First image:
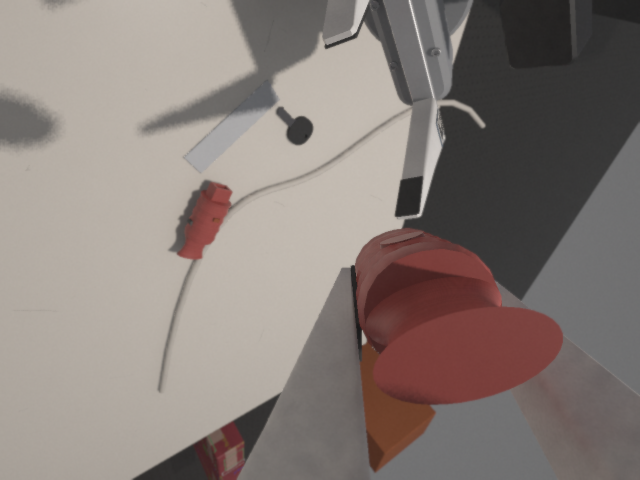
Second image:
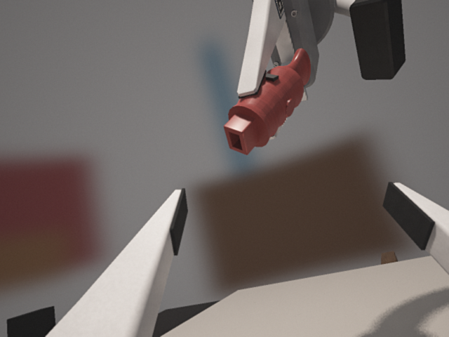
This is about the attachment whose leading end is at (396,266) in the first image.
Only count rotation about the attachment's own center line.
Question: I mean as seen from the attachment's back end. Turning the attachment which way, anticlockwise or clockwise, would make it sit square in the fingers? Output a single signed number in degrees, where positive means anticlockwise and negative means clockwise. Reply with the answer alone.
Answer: -14

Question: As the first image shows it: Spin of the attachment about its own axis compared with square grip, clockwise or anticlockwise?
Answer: anticlockwise

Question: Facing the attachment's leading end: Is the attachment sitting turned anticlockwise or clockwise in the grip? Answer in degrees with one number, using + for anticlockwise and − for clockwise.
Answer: -14
